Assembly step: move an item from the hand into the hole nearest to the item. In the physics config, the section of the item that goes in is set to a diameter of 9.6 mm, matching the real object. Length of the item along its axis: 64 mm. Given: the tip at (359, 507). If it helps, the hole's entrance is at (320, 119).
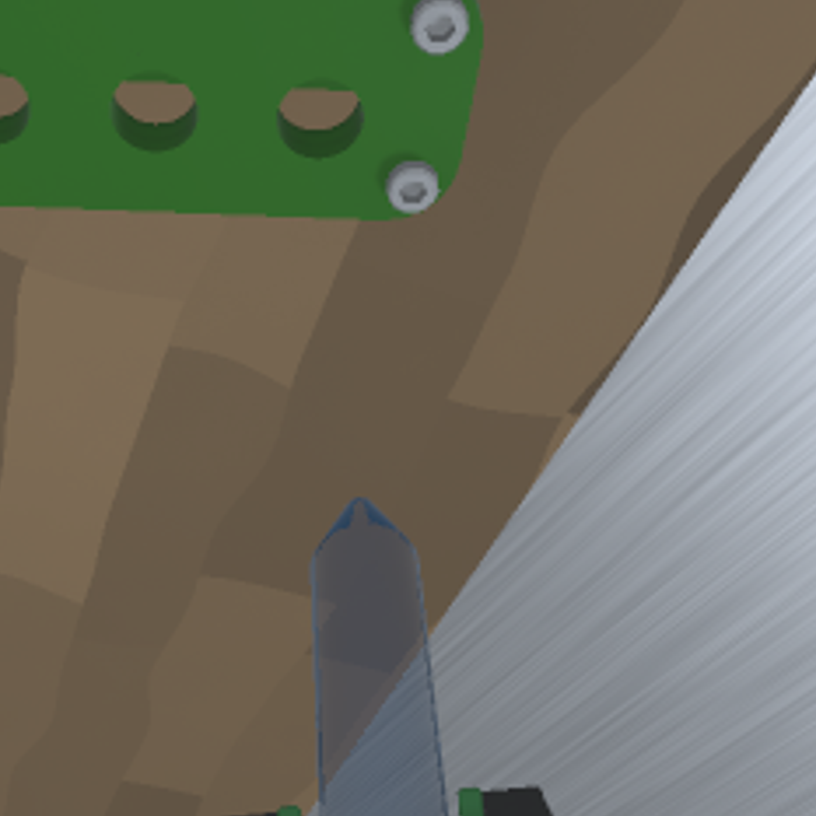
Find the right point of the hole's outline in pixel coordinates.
(363, 114)

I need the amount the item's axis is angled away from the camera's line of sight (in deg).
37 degrees

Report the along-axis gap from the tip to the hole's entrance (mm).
63.8 mm

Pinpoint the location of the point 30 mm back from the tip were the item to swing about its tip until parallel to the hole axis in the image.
(383, 782)

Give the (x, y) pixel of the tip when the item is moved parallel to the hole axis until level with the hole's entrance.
(326, 107)

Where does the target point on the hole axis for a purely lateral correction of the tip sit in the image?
(351, 519)

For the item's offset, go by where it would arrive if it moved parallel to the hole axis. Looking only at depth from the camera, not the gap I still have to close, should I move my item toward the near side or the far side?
Toward the far side.

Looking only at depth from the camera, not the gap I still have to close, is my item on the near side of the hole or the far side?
It's on the near side.

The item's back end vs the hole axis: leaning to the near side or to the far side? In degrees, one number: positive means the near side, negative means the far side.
+9

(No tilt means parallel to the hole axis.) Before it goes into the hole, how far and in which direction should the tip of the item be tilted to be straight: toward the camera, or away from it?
9° toward the camera
